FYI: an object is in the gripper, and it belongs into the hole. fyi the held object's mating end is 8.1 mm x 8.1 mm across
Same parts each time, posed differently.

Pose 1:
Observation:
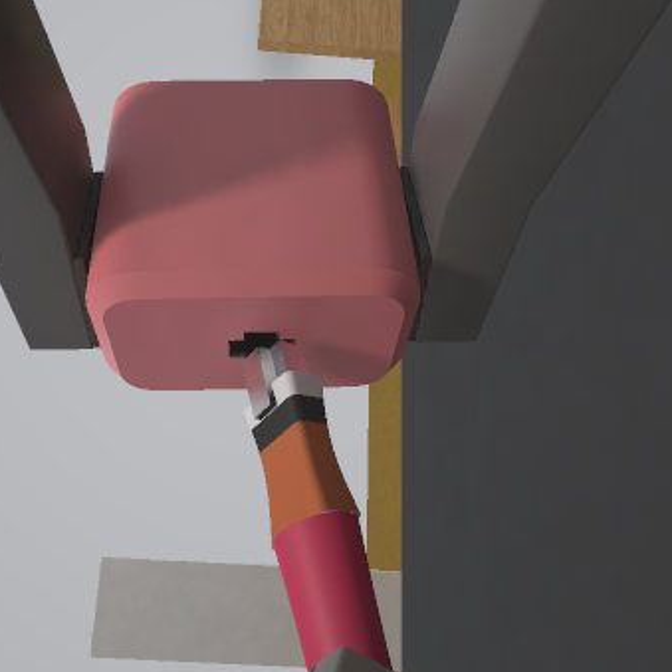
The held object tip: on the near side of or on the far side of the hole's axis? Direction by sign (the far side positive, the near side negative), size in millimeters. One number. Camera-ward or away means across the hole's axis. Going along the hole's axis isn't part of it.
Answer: -0.2
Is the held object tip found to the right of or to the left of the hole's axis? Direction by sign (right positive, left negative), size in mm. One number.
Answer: 1.5
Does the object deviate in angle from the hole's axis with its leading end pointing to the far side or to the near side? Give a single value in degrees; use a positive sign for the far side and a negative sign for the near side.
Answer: 3.8
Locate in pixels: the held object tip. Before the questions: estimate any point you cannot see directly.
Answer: (273, 358)

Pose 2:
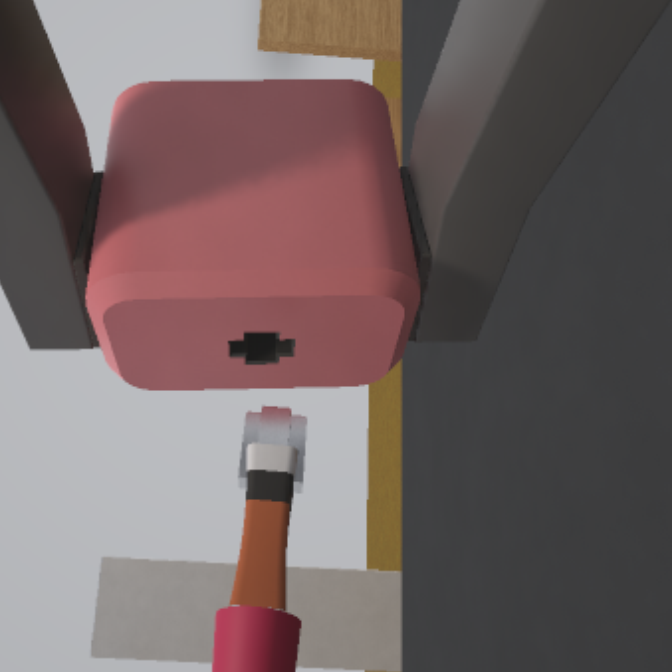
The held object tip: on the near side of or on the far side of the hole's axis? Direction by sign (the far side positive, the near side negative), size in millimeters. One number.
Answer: 1.6
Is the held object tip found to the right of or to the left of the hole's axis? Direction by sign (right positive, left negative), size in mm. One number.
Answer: 1.7
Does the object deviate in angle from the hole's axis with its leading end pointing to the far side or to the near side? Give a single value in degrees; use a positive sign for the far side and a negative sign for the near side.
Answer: 1.6
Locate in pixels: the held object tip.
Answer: (276, 419)

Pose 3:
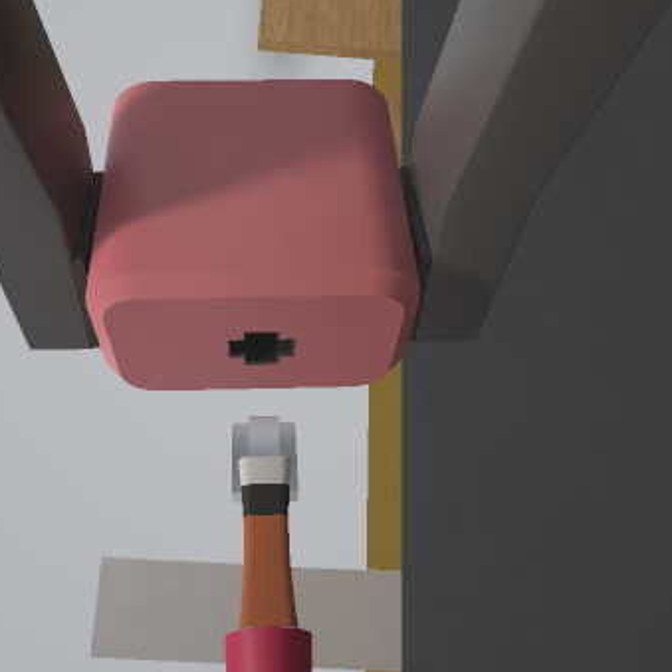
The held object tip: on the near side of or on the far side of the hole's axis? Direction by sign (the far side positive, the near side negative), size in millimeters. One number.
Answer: 0.0
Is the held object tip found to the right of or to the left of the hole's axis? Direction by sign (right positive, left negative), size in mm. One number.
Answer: 0.0
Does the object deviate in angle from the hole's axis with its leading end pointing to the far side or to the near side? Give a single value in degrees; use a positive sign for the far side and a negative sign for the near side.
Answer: 0.0
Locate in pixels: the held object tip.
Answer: (263, 428)

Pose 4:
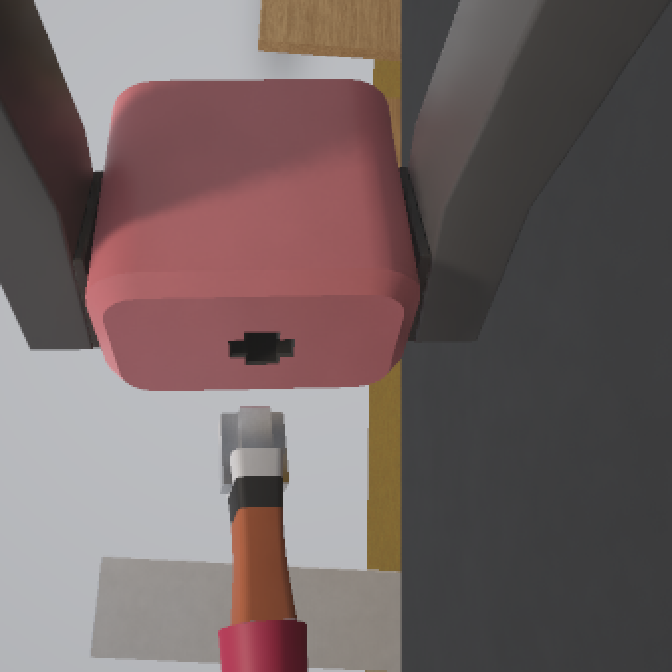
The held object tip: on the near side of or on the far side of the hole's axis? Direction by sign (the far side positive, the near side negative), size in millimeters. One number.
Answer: -2.0
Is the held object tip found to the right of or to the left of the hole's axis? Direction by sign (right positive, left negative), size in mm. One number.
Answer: -1.7
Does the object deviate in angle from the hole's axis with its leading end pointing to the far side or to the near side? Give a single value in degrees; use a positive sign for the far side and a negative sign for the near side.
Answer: -2.5
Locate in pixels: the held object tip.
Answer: (250, 418)
